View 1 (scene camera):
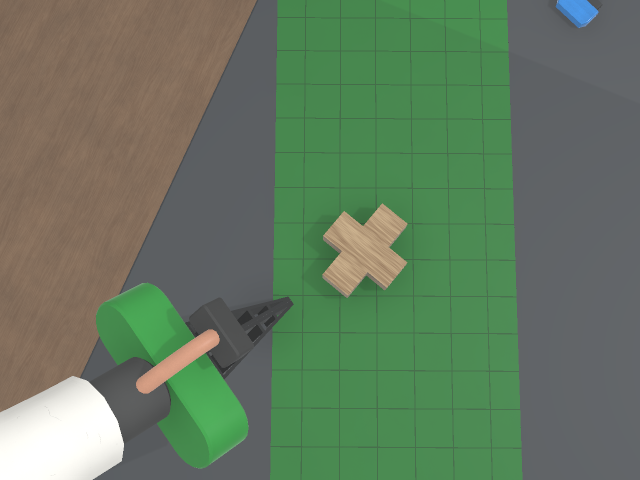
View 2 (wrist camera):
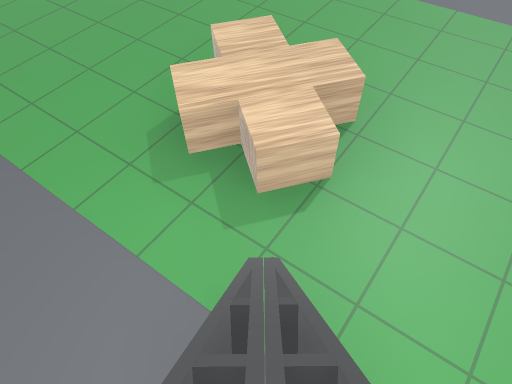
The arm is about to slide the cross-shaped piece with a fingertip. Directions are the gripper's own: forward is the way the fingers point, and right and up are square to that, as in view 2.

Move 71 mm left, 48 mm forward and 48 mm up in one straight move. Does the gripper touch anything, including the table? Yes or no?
No

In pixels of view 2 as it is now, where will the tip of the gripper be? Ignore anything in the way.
(76, 107)

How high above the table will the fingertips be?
21 mm
